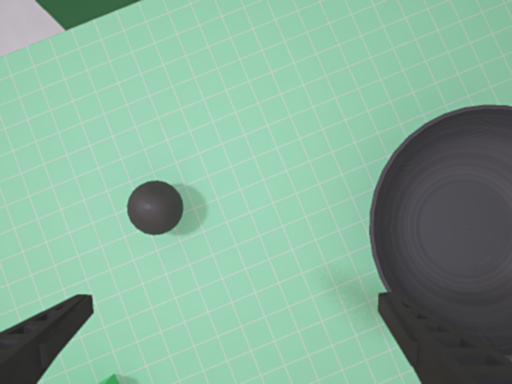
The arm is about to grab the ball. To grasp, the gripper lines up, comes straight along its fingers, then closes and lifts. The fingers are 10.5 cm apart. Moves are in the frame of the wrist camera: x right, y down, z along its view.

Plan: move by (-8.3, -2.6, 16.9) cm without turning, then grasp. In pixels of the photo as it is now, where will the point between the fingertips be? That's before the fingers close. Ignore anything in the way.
(141, 210)

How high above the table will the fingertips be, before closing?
0.7 cm

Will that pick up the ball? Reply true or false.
true
